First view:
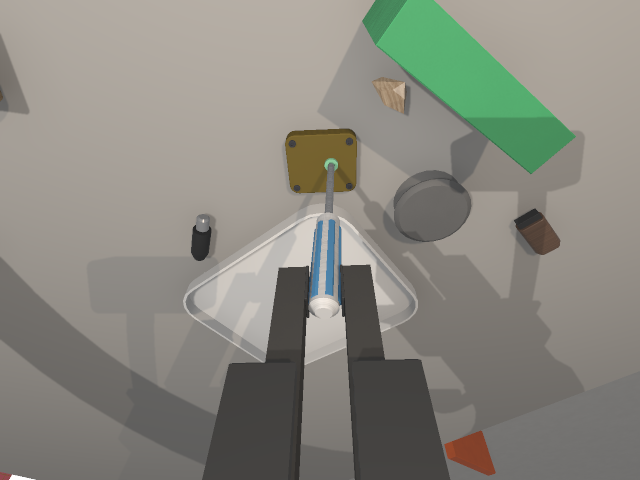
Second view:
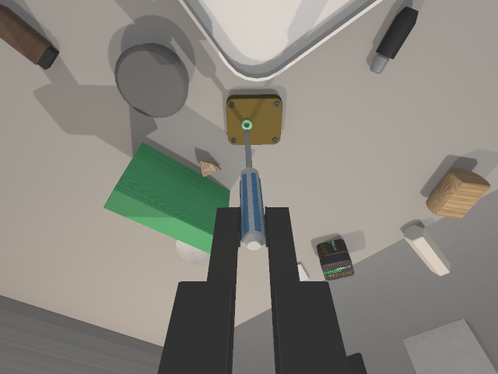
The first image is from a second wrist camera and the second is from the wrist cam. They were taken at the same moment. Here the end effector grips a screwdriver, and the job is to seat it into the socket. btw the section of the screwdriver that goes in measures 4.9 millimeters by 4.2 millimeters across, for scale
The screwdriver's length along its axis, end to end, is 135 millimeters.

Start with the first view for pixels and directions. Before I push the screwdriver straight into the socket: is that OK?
Not yet. Move the screwdriver 3 mm away from the camera. Then push it straight in.
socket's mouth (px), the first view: (331,165)
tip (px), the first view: (331,166)
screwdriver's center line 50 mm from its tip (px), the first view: (329,203)
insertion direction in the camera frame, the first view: [0.02, -0.63, 0.78]
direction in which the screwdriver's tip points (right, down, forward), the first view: [0.05, -0.63, 0.78]
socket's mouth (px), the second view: (246,125)
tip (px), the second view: (247,131)
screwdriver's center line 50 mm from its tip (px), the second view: (248,160)
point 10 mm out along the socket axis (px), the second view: (246,130)
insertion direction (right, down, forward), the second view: [0.00, -0.63, 0.78]
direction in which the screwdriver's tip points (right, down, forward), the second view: [-0.03, -0.62, 0.78]
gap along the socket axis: 7 mm
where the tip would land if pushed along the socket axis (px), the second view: (247,128)
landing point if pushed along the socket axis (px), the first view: (331,161)
